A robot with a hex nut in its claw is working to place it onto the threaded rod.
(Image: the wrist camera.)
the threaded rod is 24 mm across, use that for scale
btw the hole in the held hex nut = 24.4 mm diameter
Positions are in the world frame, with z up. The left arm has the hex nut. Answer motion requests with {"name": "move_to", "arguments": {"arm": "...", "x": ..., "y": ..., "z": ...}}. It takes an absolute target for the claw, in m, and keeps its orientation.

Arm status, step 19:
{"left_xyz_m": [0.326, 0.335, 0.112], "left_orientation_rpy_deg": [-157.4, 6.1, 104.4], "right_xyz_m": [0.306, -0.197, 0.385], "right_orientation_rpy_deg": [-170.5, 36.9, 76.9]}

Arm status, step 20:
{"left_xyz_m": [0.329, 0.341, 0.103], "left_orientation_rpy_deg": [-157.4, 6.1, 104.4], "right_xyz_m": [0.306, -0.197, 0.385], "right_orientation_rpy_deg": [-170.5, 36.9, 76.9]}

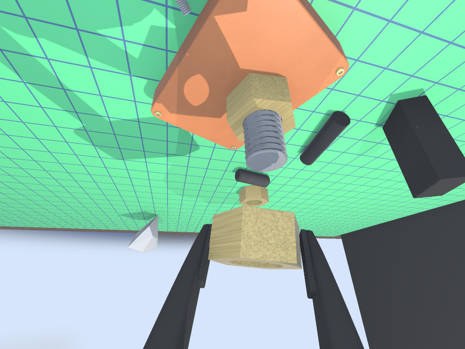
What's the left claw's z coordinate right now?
0.103
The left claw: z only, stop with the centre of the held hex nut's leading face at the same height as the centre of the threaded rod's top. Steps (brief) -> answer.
Now at [0.329, 0.341, 0.103]
Move by [0.000, 0.000, -0.032]
x: 0.329 + 0.000 = 0.329
y: 0.341 + 0.000 = 0.341
z: 0.103 - 0.032 = 0.071
=> {"name": "move_to", "arguments": {"arm": "left", "x": 0.329, "y": 0.341, "z": 0.071}}
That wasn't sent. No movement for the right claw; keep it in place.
{"name": "move_to", "arguments": {"arm": "right", "x": 0.306, "y": -0.197, "z": 0.385}}
